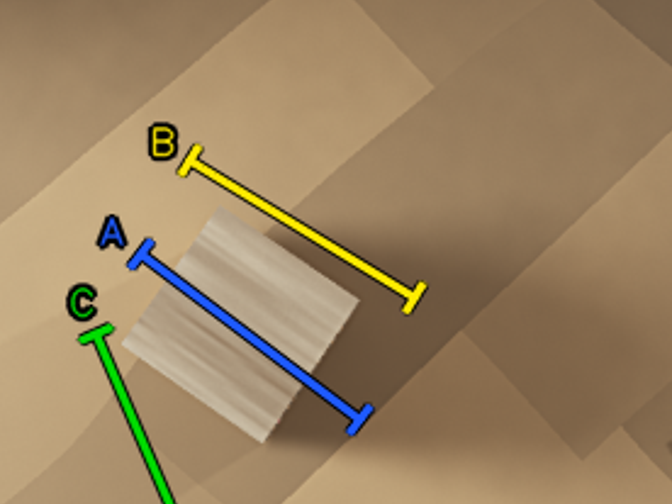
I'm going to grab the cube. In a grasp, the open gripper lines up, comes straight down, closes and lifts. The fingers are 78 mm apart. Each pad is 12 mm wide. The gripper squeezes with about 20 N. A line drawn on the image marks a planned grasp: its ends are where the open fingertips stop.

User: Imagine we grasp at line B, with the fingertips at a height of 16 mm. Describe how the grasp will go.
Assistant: The fingers miss it, and close on air.
